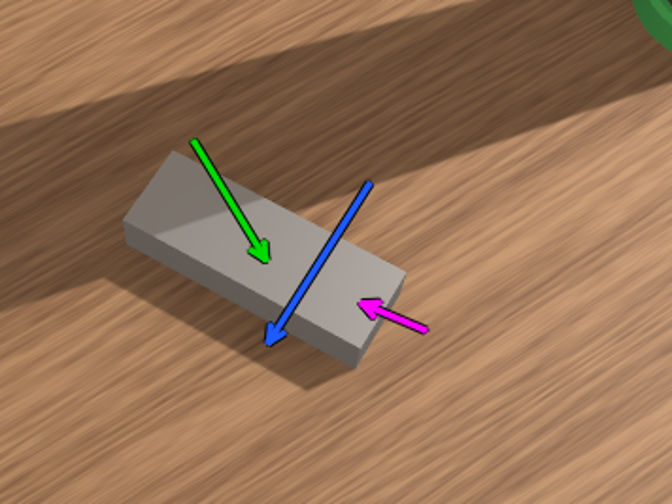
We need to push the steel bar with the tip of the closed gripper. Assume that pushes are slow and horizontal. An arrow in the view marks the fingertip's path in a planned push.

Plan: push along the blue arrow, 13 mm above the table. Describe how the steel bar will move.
It slides, and turns clockwise by about 50° (seen from above).

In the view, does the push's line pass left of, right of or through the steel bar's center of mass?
Right of it

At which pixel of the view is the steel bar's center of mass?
[262, 257]

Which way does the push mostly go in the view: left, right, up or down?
down

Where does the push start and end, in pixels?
From [369, 184] to [269, 341]
